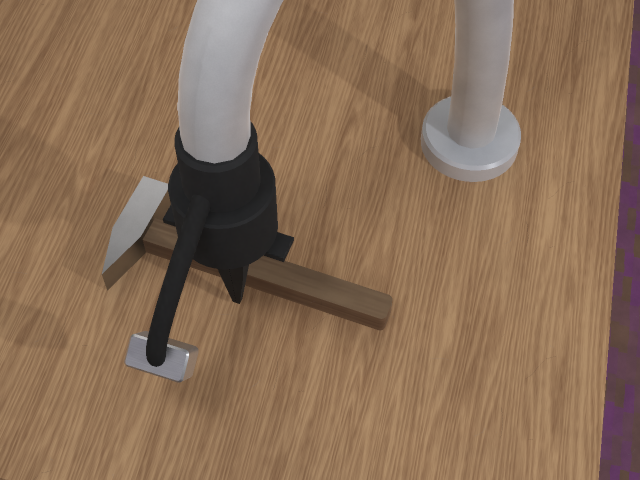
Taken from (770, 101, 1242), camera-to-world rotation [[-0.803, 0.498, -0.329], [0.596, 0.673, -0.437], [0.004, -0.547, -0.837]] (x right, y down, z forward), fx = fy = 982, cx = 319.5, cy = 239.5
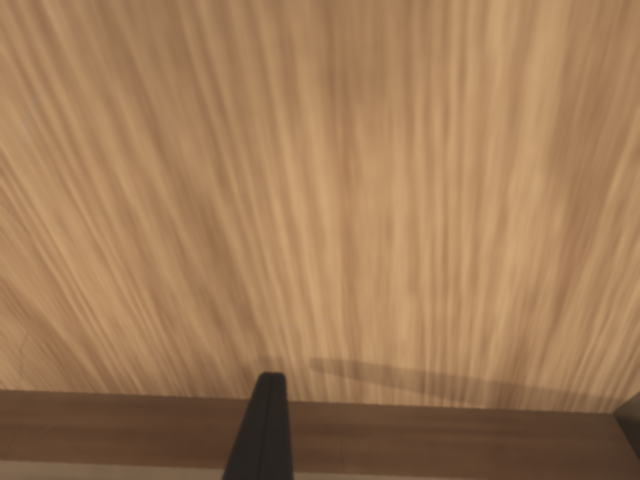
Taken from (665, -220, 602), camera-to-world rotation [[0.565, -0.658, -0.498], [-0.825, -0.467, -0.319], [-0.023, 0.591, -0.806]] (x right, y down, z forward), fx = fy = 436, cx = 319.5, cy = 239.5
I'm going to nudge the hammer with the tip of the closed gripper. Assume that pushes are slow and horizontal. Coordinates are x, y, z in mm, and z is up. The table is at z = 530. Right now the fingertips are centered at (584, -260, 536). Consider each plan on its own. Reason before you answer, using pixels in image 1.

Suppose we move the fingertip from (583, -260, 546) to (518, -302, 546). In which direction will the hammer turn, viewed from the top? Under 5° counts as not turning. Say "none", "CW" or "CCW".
Center of mass: (153, 231)
Path: (236, 295) to (272, 222)
Looking along the push, its line passes 93 mm right of the center of mass.
Pushing on the right turns it counterclockwise.
Answer: CCW

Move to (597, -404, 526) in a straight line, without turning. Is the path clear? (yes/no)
Path of the gripper's tip: (237, 301) to (136, 201)
Height above the table: 6 mm to -4 mm
After 36 mm, a finger hits the hammer at (204, 260).
Answer: no

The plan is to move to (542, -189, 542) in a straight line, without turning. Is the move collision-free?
Path of the gripper's tip: (237, 301) to (329, 332)
Height above the table: 6 mm to 12 mm
Nothing is in the way.
Answer: Yes

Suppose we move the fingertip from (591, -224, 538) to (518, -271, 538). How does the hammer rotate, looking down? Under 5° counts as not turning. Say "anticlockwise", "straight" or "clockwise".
Center of mass: (153, 231)
Path: (254, 336) to (294, 251)
Looking along the push, its line passes 119 mm right of the center of mass.
Pushing on the right turns it counterclockwise.
Answer: anticlockwise

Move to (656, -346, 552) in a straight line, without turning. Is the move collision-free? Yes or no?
Path of the gripper's tip: (237, 301) to (105, 264)
Height above the table: 6 mm to 22 mm
After 102 mm, a finger hits the hammer at (115, 260).
Answer: No
